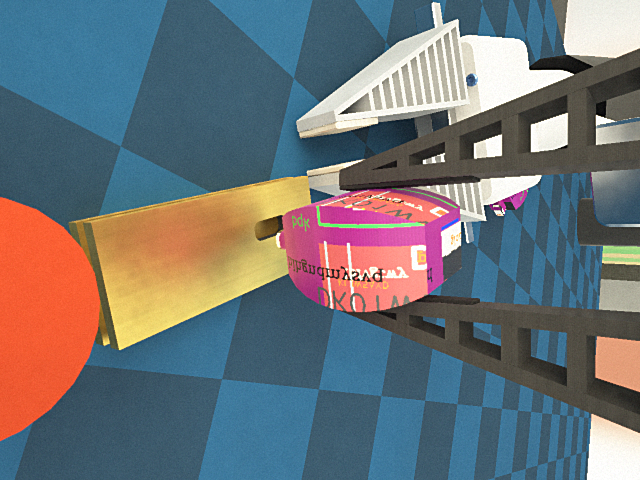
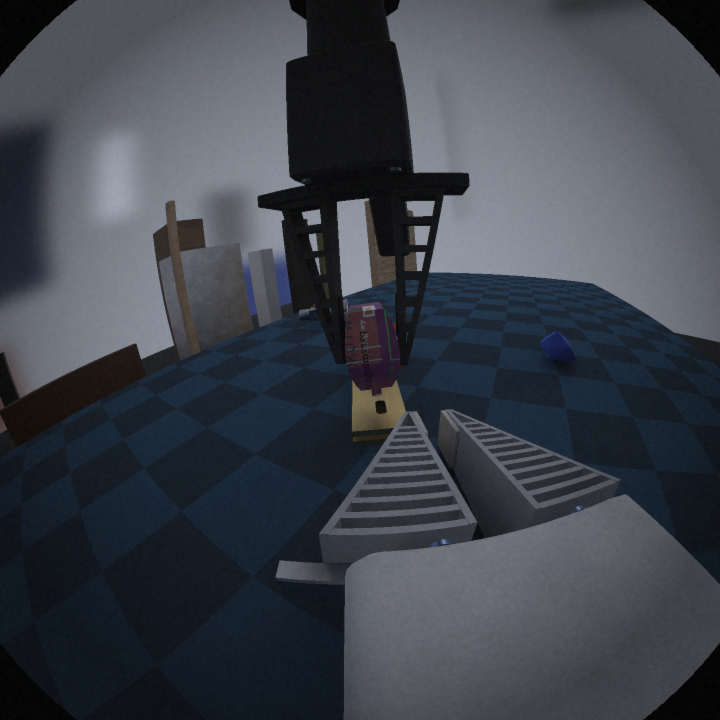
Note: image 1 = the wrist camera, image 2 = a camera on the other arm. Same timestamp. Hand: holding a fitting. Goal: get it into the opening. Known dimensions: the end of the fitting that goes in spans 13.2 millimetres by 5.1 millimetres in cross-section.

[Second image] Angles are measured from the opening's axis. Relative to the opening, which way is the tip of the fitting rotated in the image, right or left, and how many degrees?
Right, 2 degrees

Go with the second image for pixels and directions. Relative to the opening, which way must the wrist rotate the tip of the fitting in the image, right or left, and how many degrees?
Left, 2 degrees

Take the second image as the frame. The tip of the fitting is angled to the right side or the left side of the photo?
It is angled to the right side.

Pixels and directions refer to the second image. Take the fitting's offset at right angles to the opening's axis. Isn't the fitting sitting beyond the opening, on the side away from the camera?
Yes

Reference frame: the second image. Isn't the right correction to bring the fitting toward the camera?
Yes

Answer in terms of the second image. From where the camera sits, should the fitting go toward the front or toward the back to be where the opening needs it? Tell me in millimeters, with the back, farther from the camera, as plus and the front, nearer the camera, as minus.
-1.7 mm

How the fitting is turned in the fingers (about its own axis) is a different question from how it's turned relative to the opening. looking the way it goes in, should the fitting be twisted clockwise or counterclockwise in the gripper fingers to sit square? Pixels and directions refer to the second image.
clockwise

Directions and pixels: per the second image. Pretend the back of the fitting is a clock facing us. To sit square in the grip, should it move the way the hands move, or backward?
It should move the way the hands move, 15°.

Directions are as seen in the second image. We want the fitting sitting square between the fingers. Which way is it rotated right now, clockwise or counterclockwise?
Right now it's rotated counterclockwise, by 15°.

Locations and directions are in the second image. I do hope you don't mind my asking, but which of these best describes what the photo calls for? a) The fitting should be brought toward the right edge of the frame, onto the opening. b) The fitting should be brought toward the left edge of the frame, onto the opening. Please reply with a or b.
a
